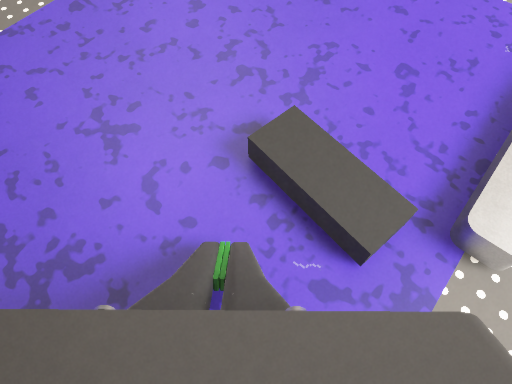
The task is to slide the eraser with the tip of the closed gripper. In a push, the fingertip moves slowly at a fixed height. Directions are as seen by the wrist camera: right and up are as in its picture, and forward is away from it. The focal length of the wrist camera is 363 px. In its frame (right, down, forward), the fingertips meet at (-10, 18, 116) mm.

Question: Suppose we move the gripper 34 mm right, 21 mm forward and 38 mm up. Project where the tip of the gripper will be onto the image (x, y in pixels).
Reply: (320, 138)

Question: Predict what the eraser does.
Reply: It slides, and turns clockwise by about 35° (seen from above).

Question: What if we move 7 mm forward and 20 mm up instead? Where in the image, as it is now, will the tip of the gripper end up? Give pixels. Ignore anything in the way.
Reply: (227, 183)

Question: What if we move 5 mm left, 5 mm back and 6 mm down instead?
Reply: (206, 268)

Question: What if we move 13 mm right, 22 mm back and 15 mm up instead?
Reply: (269, 203)
